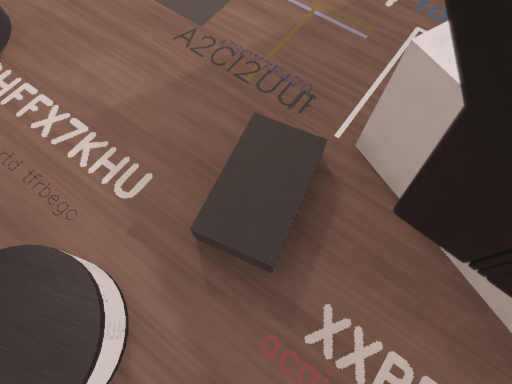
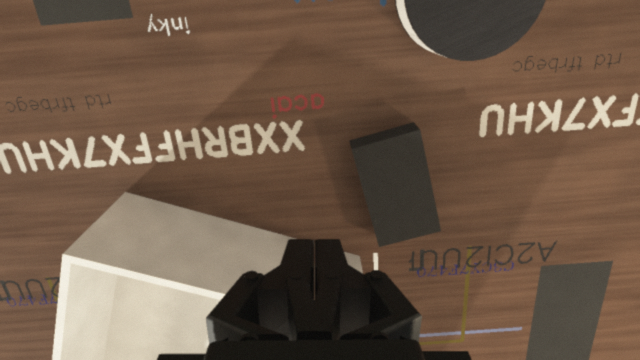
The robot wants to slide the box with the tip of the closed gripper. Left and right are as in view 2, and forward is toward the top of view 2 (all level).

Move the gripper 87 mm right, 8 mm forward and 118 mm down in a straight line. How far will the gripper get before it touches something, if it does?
All the way
